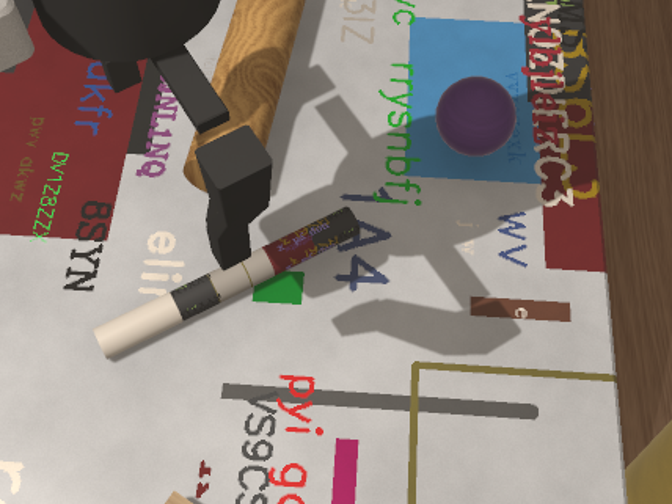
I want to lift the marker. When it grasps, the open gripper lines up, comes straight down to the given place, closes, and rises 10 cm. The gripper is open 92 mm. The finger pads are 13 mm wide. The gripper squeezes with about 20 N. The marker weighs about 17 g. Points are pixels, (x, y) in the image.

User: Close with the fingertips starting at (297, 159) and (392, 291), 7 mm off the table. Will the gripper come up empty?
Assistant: No.
